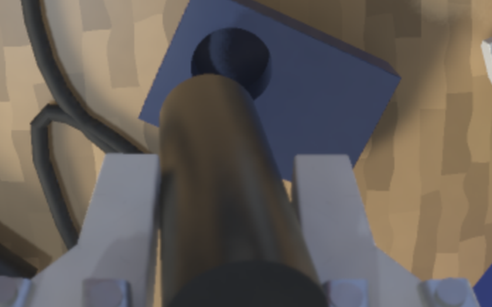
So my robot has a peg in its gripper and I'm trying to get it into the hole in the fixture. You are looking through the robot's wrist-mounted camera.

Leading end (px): [208, 121]
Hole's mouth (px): [231, 67]
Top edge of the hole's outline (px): [231, 27]
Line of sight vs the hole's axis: 15 degrees
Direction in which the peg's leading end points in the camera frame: [-0.12, -0.32, 0.94]
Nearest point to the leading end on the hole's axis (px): [232, 122]
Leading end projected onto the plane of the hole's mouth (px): [213, 67]

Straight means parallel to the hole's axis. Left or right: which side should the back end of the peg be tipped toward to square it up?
Left

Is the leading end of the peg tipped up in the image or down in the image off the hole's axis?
Up

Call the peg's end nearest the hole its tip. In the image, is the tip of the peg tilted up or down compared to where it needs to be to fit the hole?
up
